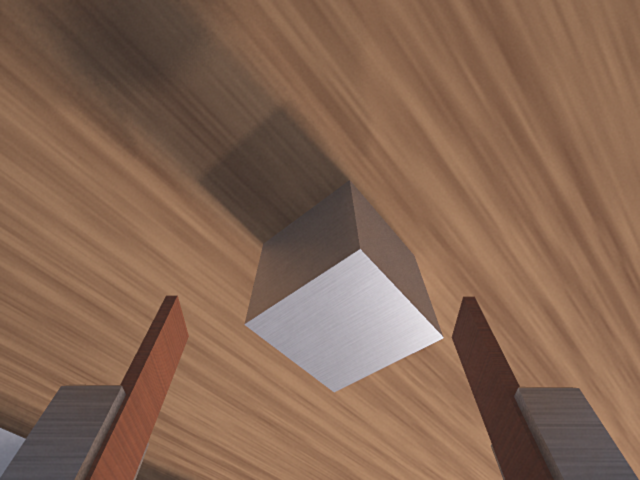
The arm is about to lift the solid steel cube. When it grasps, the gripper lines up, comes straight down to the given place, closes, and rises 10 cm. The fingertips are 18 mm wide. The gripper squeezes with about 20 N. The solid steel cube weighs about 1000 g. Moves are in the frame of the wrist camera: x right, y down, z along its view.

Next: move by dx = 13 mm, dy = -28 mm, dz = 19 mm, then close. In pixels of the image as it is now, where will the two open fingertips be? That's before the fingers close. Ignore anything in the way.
(238, 228) and (472, 229)

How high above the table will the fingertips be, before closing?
28 mm

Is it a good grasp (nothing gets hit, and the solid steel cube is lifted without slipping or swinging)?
No

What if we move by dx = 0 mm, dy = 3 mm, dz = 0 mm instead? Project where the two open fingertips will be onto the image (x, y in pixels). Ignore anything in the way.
(184, 326) and (456, 327)

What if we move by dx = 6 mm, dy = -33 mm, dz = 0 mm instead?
(204, 210) and (476, 211)
